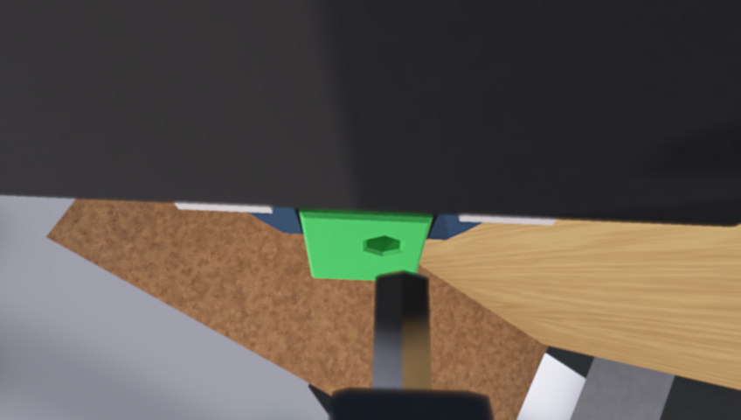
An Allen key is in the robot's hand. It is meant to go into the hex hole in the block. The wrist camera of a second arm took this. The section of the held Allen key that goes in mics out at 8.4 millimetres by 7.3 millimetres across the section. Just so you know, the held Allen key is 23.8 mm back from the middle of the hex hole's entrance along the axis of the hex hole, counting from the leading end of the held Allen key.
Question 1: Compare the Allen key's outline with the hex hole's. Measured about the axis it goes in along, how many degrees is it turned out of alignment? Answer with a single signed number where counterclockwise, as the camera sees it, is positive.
+3 degrees
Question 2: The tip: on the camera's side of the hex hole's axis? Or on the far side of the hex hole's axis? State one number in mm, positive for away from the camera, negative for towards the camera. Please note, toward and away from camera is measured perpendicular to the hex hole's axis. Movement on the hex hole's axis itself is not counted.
-37
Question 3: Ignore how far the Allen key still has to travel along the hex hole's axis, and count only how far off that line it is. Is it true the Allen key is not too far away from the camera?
Yes
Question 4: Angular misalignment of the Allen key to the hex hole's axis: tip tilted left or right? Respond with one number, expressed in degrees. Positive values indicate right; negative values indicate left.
0
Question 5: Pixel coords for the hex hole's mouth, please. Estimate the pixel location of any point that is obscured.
(383, 246)
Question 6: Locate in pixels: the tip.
(401, 279)
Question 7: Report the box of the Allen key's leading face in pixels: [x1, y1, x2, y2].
[379, 270, 424, 288]
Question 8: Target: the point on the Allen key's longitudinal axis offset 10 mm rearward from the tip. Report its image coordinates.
(401, 351)
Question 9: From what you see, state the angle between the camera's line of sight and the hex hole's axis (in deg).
63°
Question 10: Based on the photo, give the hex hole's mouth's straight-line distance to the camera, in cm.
11.1 cm
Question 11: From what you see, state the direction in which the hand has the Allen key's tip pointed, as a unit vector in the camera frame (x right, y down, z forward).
[0.03, -0.87, 0.49]
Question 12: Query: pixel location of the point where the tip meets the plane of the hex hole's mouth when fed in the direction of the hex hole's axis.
(401, 146)
